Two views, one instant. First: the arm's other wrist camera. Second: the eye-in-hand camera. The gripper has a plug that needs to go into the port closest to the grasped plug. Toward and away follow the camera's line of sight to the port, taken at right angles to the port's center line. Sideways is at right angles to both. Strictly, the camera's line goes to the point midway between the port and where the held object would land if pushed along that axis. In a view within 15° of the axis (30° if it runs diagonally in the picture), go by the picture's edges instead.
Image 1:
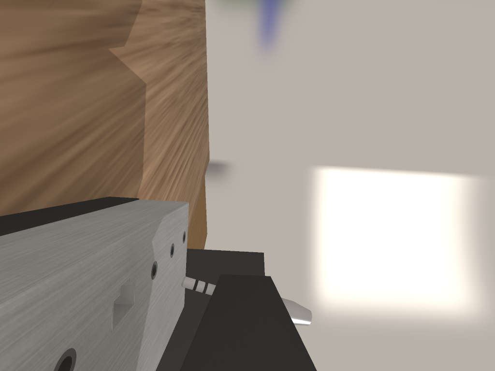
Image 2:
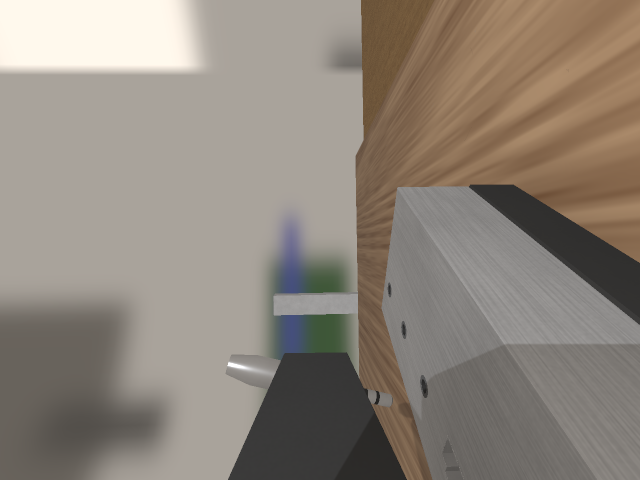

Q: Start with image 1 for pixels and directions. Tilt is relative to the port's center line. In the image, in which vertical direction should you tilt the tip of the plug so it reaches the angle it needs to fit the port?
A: Down

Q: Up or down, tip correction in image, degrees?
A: Down 12.7°

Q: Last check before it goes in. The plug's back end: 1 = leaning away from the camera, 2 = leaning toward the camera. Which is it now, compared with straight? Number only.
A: 1

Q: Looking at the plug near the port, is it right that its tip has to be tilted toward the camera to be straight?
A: No

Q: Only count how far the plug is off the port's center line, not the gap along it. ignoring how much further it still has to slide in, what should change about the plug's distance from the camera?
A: make it farther

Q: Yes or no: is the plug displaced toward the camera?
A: Yes

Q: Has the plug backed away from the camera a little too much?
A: No

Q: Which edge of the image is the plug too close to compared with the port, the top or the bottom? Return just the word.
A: bottom

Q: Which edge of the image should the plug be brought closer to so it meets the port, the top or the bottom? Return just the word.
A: top
